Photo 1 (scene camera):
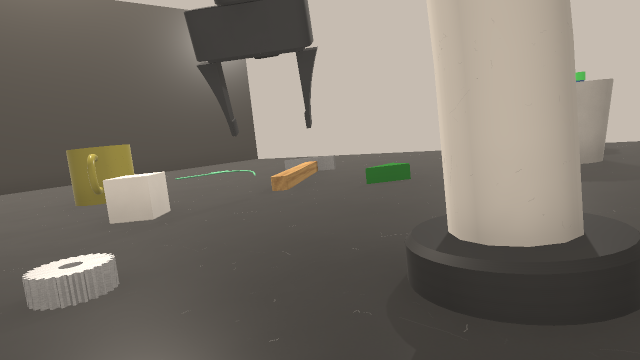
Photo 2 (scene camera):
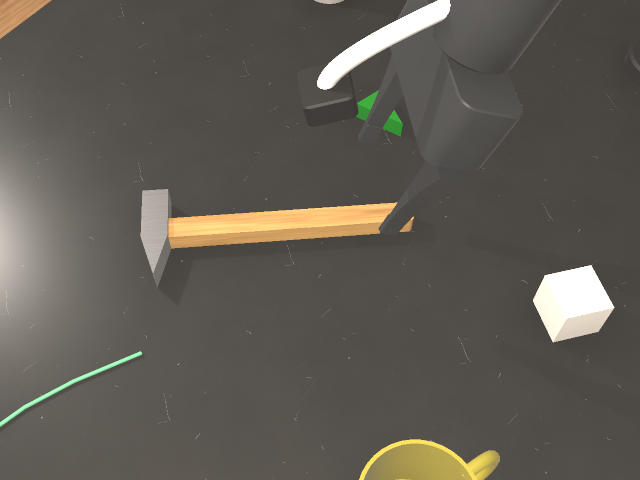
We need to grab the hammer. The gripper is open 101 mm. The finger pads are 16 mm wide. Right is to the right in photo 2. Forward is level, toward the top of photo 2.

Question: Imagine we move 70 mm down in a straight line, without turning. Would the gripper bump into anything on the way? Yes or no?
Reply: No
